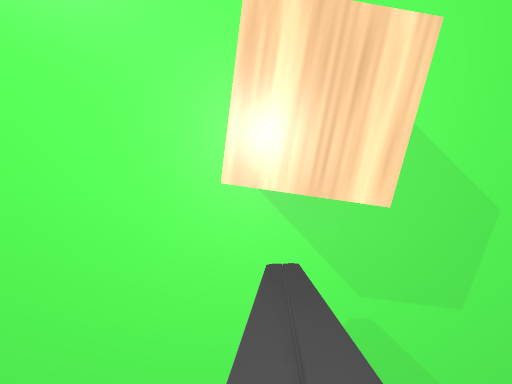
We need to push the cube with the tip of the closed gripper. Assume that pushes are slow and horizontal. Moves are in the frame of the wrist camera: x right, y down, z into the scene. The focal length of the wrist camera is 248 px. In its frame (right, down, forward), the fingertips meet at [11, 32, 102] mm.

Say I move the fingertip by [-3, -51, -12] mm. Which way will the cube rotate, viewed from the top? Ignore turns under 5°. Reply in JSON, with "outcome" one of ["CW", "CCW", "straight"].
{"outcome": "CW"}

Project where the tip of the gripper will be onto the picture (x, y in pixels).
[276, 140]

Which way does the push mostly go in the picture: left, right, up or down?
up
